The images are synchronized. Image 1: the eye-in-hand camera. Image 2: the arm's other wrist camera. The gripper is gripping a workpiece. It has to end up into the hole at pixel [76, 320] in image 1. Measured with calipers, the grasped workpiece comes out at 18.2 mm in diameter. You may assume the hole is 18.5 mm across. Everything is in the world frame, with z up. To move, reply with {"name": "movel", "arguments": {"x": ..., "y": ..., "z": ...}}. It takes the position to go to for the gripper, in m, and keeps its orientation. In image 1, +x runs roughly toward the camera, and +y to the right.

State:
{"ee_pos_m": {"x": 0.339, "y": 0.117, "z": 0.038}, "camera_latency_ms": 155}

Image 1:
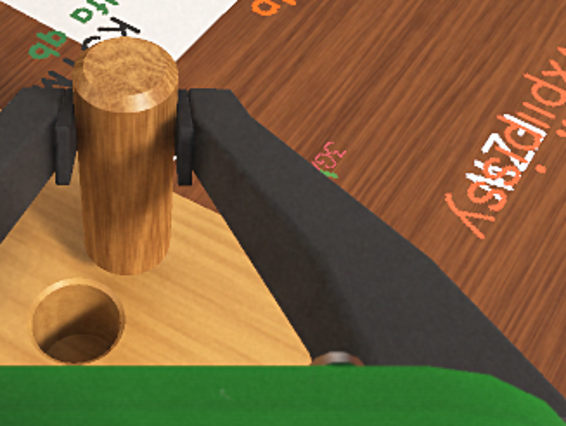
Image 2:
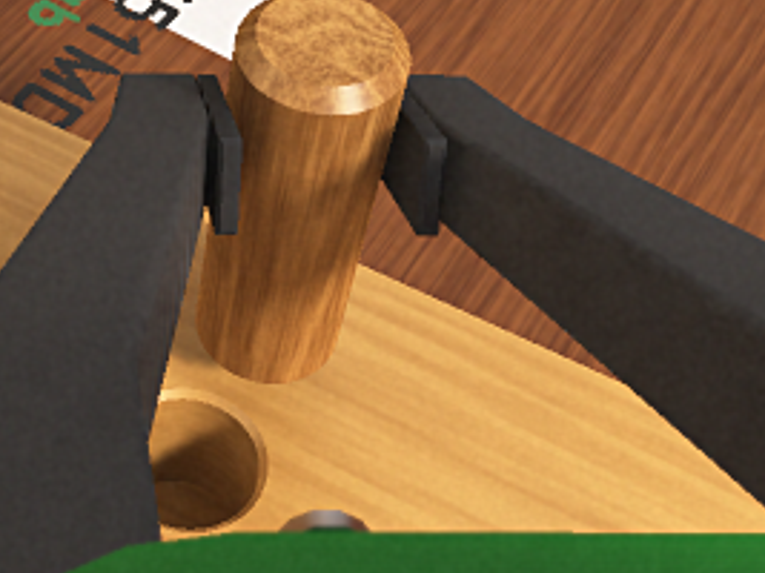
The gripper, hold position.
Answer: {"name": "movel", "arguments": {"x": 0.339, "y": 0.117, "z": 0.038}}

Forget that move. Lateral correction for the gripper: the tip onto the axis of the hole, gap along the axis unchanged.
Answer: {"name": "movel", "arguments": {"x": 0.353, "y": 0.106, "z": 0.038}}

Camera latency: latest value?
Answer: 155 ms
